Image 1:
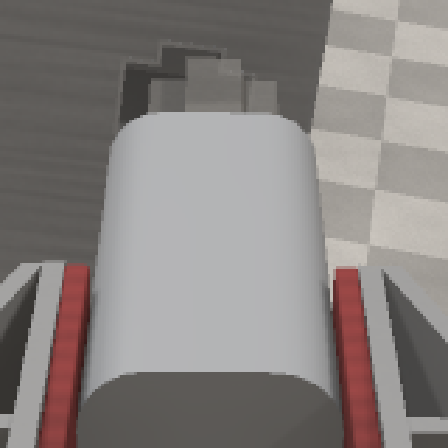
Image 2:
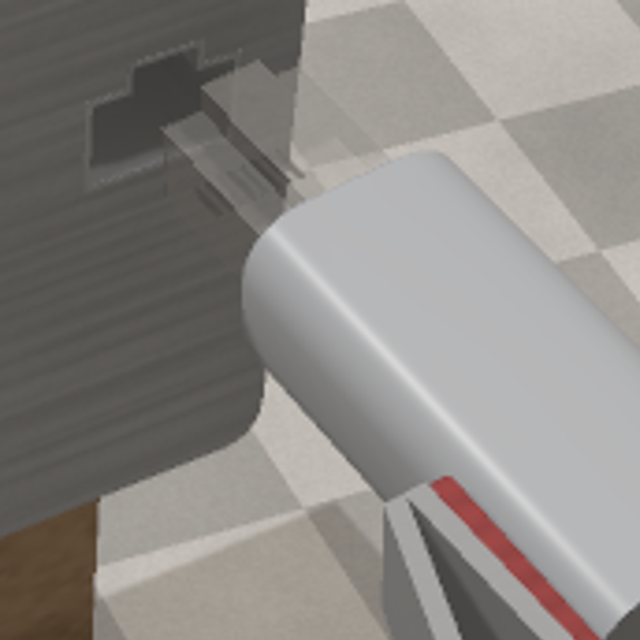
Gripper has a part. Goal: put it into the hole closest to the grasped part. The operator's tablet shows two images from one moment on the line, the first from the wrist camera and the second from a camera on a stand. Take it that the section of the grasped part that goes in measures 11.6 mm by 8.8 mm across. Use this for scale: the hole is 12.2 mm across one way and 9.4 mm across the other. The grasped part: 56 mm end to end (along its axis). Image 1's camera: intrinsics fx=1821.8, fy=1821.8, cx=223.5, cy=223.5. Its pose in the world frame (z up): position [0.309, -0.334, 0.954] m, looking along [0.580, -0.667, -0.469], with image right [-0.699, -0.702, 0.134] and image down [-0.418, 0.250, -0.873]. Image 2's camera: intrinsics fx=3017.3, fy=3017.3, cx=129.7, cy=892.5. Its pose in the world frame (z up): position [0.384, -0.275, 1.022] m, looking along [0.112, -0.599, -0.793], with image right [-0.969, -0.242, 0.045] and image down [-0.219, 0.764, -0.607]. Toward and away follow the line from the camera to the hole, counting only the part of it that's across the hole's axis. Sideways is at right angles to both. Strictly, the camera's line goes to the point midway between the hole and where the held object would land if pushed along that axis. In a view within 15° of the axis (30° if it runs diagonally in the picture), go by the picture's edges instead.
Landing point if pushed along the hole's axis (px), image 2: [192, 90]
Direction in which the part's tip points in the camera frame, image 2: [-0.52, -0.69, 0.50]
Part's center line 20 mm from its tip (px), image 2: [385, 295]

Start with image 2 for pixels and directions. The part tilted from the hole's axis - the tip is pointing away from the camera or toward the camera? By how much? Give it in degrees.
0°
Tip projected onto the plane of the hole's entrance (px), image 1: [213, 88]

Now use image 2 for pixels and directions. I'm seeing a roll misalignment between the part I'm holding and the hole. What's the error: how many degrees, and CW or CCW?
7° CCW

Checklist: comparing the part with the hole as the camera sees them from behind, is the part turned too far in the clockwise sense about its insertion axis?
No
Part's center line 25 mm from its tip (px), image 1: [212, 239]
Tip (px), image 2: [230, 130]
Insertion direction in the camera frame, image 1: [0.00, -0.47, 0.88]
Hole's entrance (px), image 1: [184, 103]
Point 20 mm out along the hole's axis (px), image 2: [311, 284]
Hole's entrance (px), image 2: [161, 122]

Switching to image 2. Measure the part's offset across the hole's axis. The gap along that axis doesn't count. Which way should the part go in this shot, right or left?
It should go left.
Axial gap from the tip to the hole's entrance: 5 mm
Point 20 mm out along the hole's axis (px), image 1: [180, 199]
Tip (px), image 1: [213, 111]

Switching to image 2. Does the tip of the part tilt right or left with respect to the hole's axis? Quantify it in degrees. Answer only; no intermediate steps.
0°
